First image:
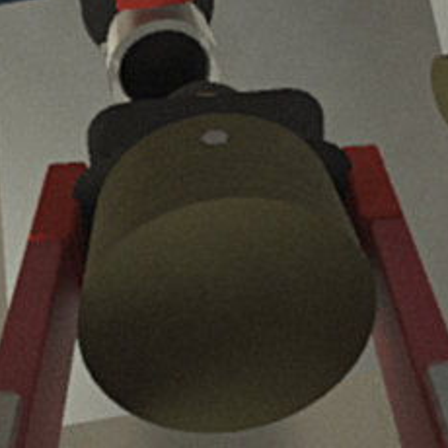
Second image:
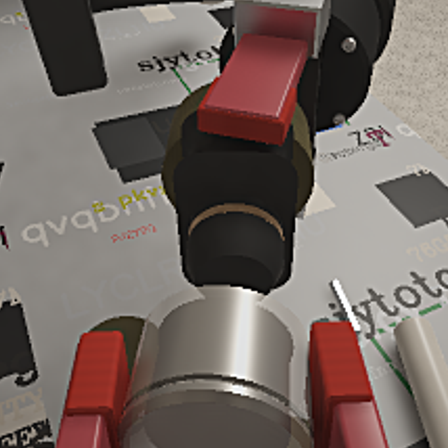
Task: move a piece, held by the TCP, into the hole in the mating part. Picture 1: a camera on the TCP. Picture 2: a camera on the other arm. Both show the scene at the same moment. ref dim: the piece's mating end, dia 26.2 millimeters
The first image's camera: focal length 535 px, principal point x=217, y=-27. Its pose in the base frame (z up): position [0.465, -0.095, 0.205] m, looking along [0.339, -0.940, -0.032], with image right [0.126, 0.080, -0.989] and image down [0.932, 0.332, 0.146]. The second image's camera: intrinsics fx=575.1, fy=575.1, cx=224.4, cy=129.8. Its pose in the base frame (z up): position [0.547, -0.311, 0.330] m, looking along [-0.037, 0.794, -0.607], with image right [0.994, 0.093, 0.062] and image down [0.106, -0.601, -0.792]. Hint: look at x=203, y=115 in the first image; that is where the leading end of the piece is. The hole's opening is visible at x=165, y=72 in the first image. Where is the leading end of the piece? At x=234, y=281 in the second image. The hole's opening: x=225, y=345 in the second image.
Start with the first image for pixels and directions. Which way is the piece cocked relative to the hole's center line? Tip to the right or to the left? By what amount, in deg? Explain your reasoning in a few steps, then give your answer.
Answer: Tip at x=203, y=115
50 mm back along its center line: x=222, y=264
If it were straight, that would be at x=247, y=270
The difference has a component of 23.0 px to the left
At about 5.6 px/mm, that's 23.0 / 5.6 = 4.1 mm
Its rear end leans asin(4.1 / 50) = 5° that way, so its tip points to the right
Answer: right, 5 deg

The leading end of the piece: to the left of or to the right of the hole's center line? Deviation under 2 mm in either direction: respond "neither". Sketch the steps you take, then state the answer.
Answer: Tip at x=203, y=115, hole at x=165, y=72
Gap along the axis ≈ 25.9 mm
Pushed straight in, it lands at x=190, y=68
Its miss has a component of 25.4 px to the right
Scale that way ≈ 3.23 px/mm
Offset = 25.4 / 3.23 = 7.9 mm
Answer: right

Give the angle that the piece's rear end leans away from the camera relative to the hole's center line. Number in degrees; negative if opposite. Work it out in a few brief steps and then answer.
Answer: If it were straight, the piece would be seen about 35° from end-on
It's seen about 31° from end-on
Its rear end leans 35 - 31 = 4° nearer to the camera, so its tip points further from the camera
Answer: -4
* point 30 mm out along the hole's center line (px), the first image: x=175, y=128
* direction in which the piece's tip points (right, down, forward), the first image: [-0.09, -0.28, 0.96]
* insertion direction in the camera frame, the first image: [-0.18, -0.31, 0.93]
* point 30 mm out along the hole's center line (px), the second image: x=235, y=247
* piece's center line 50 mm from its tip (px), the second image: x=238, y=158
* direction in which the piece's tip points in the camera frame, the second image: [-0.04, 0.59, -0.81]
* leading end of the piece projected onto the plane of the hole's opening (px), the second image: x=225, y=369
